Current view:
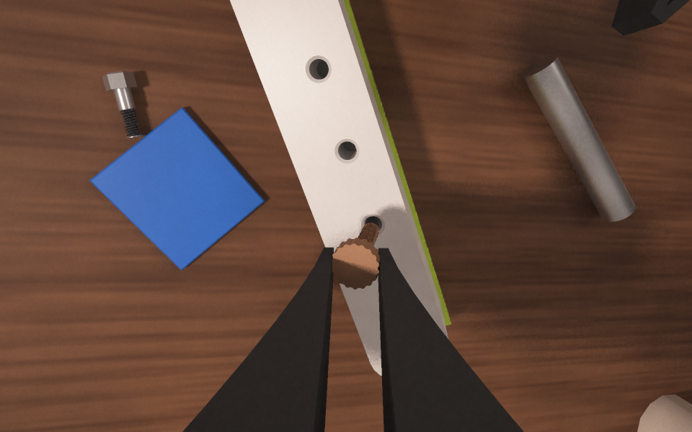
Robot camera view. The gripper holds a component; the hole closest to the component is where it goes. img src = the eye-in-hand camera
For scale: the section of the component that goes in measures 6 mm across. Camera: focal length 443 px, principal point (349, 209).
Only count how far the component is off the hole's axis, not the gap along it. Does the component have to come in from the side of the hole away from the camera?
No

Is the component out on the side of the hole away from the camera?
No

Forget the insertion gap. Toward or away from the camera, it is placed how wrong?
Too much toward the camera

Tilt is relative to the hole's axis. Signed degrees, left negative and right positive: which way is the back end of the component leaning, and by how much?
-7°
